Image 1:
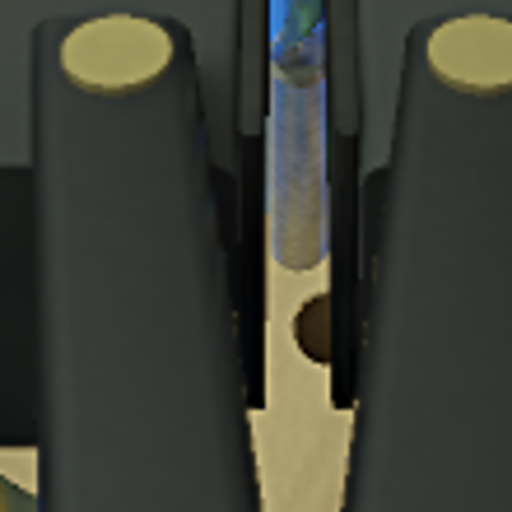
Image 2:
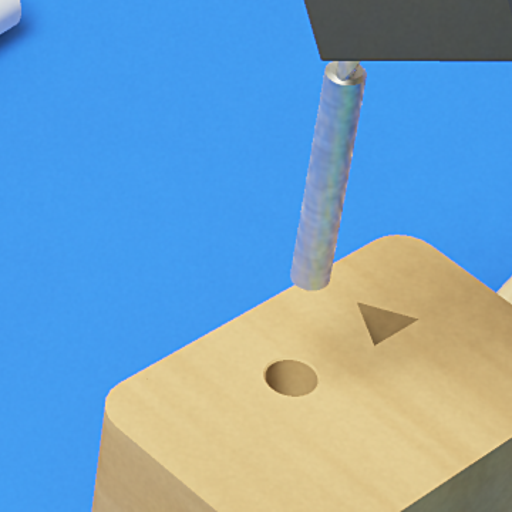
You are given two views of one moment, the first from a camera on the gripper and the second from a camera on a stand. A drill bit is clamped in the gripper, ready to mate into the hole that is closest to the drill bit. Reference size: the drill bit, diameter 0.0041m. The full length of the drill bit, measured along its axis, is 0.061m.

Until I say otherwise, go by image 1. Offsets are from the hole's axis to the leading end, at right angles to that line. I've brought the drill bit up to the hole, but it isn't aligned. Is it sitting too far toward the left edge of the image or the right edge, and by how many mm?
The left edge, 3 mm
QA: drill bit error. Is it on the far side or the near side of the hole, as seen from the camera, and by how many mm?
Near side, 1 mm
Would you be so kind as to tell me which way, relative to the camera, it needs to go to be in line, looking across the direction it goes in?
Away from the camera
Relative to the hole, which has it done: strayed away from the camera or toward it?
toward
